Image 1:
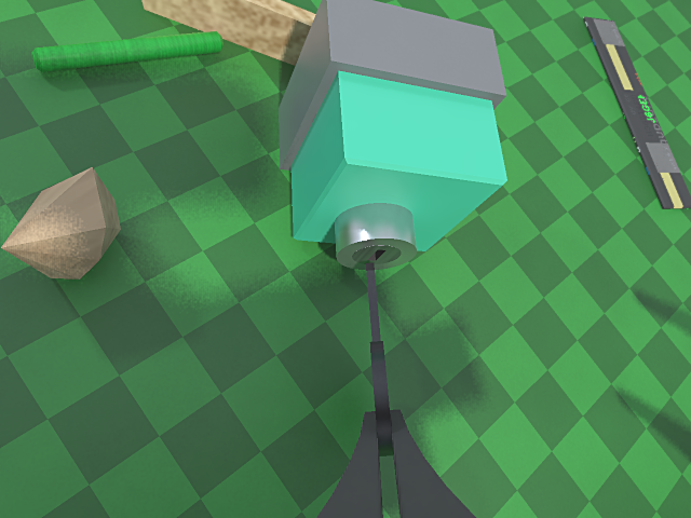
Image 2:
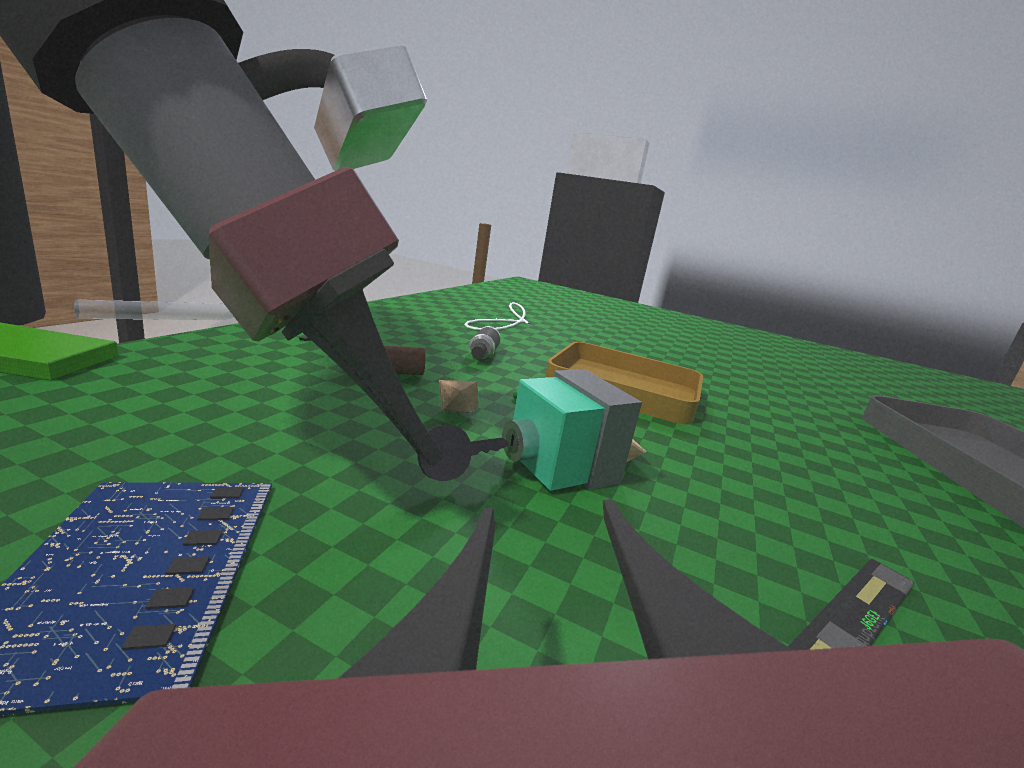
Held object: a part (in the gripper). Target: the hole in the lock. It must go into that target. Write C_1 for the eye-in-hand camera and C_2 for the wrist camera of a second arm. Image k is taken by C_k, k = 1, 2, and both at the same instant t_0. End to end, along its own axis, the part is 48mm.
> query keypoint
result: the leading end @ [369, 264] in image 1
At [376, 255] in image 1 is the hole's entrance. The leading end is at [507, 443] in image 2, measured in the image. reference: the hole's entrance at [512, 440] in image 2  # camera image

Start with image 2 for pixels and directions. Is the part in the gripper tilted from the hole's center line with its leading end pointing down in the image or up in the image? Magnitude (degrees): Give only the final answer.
0 degrees
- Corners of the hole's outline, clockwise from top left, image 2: [512, 433], [514, 435], [512, 448], [510, 445]
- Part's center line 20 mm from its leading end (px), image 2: [472, 448]
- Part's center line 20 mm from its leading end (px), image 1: [376, 339]
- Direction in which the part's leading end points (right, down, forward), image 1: [-0.06, -0.92, 0.38]
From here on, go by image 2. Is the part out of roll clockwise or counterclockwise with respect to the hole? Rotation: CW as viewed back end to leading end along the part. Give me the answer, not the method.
Counterclockwise
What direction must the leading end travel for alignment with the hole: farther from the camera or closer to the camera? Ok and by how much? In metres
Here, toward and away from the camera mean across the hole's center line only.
0.002 m closer
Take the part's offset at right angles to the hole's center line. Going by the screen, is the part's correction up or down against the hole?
The correction is up on the screen.
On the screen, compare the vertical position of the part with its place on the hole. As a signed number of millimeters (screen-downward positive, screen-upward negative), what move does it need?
-1 mm
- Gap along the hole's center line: 0.002 m
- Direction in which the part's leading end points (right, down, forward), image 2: [0.85, -0.05, 0.53]
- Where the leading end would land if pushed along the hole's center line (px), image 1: [369, 257]
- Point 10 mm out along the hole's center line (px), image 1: [380, 291]
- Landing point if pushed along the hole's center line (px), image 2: [510, 443]
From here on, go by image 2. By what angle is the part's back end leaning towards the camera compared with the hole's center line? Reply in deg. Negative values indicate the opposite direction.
0
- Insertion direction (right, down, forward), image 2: [0.85, -0.05, 0.53]
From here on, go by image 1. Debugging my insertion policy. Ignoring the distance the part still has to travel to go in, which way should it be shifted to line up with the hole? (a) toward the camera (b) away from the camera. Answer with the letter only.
a
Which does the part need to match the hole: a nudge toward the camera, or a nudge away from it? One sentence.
It needs a nudge toward the camera.
